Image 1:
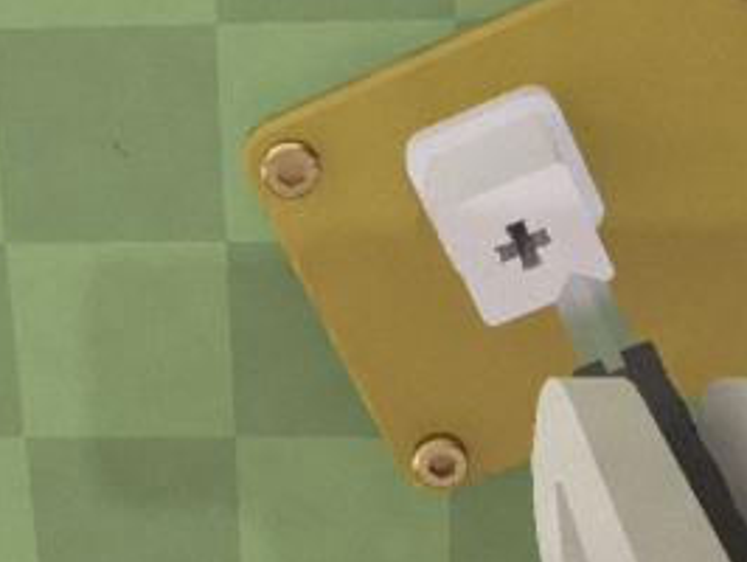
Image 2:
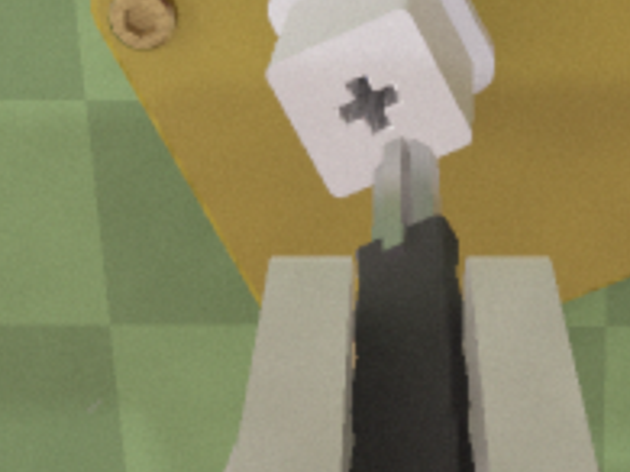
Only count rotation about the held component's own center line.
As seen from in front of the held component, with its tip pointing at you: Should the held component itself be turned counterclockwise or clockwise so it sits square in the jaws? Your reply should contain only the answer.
Counterclockwise
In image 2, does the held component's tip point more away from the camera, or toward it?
Away
